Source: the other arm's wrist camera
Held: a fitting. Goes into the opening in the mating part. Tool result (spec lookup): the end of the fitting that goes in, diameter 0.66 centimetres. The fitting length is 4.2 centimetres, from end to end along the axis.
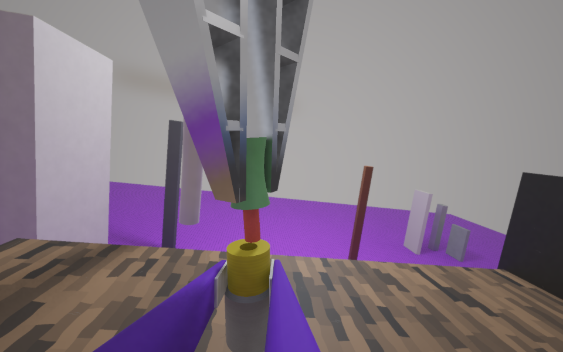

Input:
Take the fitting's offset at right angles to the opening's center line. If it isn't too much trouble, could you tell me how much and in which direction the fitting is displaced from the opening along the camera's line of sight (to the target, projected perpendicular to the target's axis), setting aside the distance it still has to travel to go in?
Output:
2 mm away from the camera

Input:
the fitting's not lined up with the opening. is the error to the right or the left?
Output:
to the right

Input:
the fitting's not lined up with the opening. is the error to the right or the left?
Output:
to the right

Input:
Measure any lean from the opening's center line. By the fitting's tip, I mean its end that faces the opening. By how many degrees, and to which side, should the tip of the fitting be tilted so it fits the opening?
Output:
2° to the left
